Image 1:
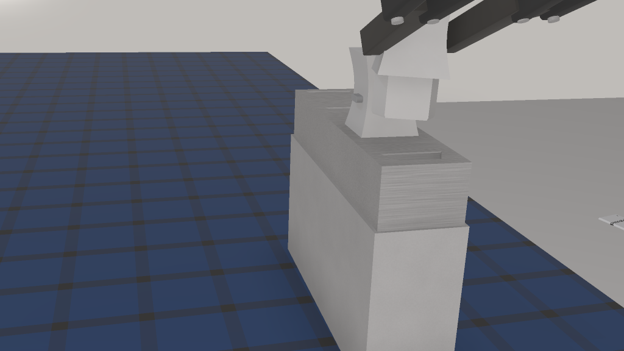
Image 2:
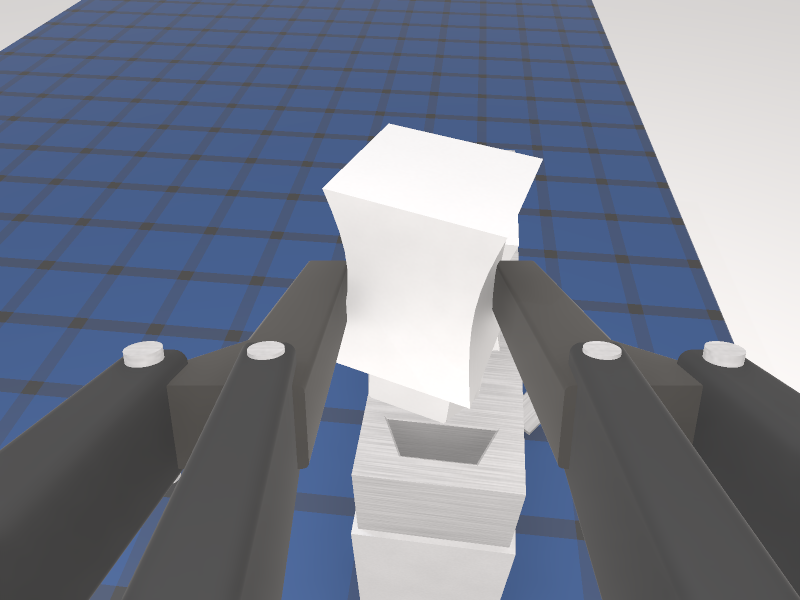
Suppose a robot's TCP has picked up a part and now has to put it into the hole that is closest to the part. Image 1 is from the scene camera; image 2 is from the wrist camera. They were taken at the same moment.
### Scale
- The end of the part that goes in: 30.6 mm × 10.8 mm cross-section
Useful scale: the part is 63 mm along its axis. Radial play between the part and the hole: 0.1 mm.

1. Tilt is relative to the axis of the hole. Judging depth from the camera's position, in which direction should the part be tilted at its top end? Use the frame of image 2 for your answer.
Toward the camera's position
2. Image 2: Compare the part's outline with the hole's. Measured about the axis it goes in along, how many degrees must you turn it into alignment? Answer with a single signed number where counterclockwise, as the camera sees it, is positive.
+14 degrees
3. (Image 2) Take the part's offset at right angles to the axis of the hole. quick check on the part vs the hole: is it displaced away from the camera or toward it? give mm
away from the camera, 0.6 mm
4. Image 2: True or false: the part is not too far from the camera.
False
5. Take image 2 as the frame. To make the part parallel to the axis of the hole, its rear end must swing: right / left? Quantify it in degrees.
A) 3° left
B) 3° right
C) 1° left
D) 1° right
A
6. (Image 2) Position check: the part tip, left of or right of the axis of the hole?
Left
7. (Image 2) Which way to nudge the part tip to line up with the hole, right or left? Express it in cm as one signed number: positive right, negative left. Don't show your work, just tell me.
0.75
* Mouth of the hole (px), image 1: x=416, y=156
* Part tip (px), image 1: x=404, y=117
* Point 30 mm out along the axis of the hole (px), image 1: x=421, y=94
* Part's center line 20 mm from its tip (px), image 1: x=409, y=74
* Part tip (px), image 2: x=414, y=395
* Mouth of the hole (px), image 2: x=440, y=440
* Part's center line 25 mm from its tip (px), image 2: x=422, y=324
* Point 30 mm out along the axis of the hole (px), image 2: x=445, y=372
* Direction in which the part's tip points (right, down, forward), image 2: [-0.06, 0.76, 0.65]
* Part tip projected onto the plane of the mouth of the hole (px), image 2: x=412, y=436
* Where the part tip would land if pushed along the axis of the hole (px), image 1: x=401, y=156
